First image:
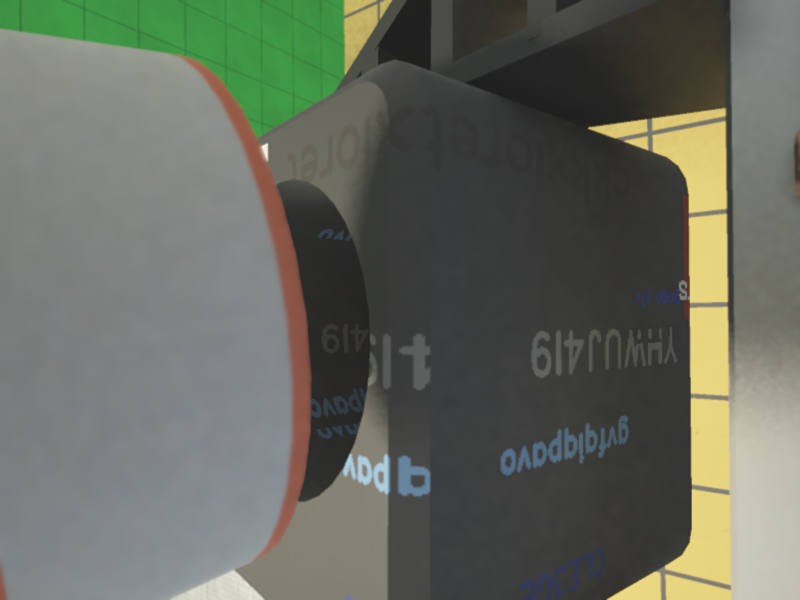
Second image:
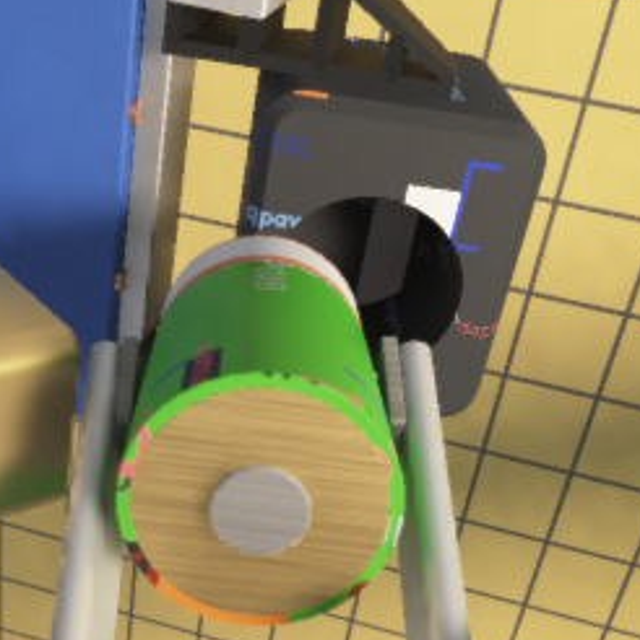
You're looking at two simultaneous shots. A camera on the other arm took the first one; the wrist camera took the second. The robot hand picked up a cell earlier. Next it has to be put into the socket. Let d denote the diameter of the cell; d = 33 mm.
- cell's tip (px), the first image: (191, 314)
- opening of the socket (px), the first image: (279, 338)
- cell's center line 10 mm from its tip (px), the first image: (17, 339)
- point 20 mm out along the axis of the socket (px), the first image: (76, 344)
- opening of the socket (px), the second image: (363, 290)
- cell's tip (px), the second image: (260, 330)
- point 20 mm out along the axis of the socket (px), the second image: (373, 343)
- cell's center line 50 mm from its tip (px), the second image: (260, 464)
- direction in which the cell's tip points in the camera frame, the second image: [0.00, -0.40, 0.92]
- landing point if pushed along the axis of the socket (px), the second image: (260, 290)
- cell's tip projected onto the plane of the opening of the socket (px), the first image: (374, 314)
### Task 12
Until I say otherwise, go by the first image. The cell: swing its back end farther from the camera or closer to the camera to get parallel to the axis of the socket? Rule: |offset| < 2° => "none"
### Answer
none
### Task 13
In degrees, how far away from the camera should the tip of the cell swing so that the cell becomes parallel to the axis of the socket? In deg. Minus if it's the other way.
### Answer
-1
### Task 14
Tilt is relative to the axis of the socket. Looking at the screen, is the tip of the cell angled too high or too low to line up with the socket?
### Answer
Too high
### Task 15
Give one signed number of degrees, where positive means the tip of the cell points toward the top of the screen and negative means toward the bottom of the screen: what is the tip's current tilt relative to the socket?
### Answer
8
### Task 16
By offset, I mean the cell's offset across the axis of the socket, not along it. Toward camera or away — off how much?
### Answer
18.5 mm toward the camera.
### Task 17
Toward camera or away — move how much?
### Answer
18.5 mm away from the camera.
